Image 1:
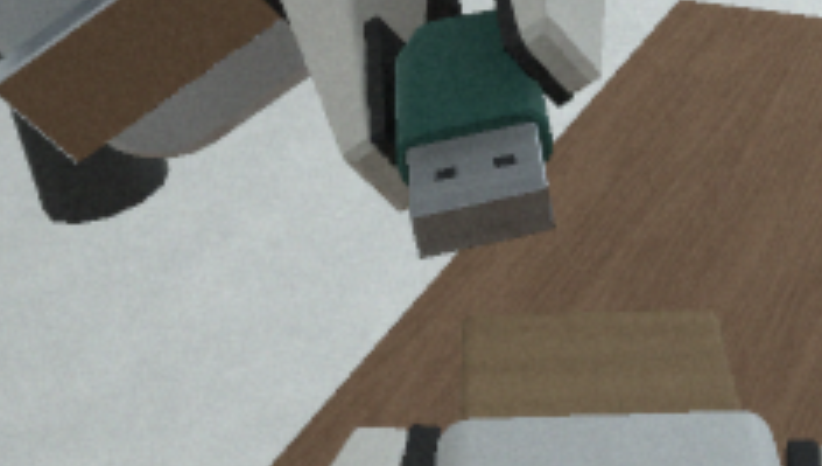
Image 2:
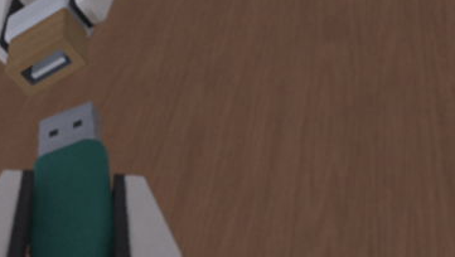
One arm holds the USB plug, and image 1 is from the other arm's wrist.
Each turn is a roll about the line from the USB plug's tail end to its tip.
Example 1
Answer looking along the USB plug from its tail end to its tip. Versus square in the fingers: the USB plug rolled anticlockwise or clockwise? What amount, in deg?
26° anticlockwise
